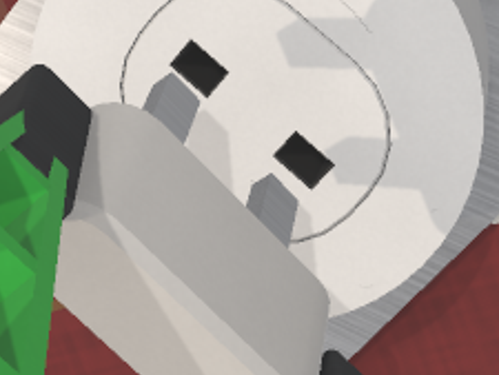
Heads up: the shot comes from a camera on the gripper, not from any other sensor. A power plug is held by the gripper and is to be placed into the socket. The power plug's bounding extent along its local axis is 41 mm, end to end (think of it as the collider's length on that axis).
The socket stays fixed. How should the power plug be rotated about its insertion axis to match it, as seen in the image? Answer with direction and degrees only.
counterclockwise 12 degrees
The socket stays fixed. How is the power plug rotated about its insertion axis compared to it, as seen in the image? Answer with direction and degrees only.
clockwise 12 degrees
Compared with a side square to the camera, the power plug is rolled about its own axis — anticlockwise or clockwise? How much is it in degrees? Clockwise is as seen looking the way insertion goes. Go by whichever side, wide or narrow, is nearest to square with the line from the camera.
clockwise, 32°
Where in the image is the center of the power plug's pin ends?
[227, 141]
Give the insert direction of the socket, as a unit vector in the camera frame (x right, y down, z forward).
[0.29, -0.20, 0.94]
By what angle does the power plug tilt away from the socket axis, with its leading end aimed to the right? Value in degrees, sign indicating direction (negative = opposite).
-3
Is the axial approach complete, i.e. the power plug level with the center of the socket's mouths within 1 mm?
no
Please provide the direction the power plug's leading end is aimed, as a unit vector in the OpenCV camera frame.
[0.23, -0.49, 0.84]
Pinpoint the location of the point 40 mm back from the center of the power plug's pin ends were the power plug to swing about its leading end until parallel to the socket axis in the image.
[141, 246]
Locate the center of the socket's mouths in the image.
[251, 114]
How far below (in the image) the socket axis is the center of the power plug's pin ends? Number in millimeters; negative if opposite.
1.1
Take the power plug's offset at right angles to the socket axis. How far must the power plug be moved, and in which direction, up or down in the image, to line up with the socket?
1.1 mm up
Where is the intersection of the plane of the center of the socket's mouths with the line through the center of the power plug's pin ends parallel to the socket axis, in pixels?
[245, 120]
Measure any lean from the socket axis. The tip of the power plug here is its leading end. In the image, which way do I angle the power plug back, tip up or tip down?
Tip down
